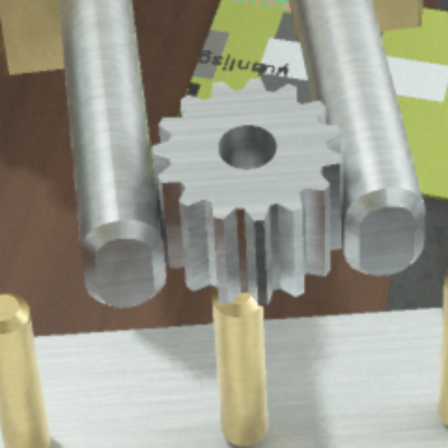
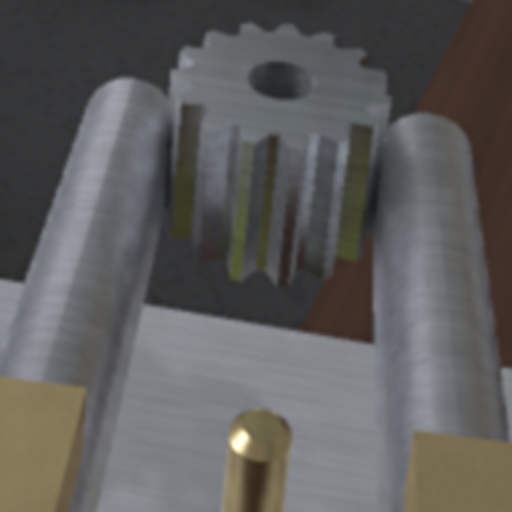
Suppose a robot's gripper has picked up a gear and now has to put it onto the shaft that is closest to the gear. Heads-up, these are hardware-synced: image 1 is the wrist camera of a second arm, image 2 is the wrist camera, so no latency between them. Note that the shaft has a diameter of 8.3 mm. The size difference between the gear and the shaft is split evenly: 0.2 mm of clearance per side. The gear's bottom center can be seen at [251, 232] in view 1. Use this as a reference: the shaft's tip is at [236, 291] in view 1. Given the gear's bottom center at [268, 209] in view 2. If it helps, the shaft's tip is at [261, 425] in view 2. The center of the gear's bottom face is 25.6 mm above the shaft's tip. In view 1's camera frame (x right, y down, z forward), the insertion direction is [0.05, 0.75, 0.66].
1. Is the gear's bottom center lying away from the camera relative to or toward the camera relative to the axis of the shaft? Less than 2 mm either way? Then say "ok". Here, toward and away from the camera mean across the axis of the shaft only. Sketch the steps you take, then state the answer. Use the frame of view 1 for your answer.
View 1: bottom at [251, 232], shaft at [236, 291]
View 2: bottom at [268, 209], shaft at [261, 425]
Let g be the gap along the axis, d the offset away from view 1's camera, and s the offset to the right in view 1
s ≈ 2.8 mm
In view 1 it looks 8.6 mm out along the axis: 0.62 g + 0.79 d - 0.01 s = 8.6
In view 2 it looks 24.6 mm out along the axis: 0.7 g - 0.71 d + 0.05 s = 24.6
Solving: g = 25.6 mm, d = -9.2 mm
Answer: Toward
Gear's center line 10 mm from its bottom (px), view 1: [249, 189]
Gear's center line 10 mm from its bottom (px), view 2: [274, 144]
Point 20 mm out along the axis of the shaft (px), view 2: [275, 298]
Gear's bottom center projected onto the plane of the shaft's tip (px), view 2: [251, 367]
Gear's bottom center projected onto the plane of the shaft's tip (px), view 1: [256, 335]
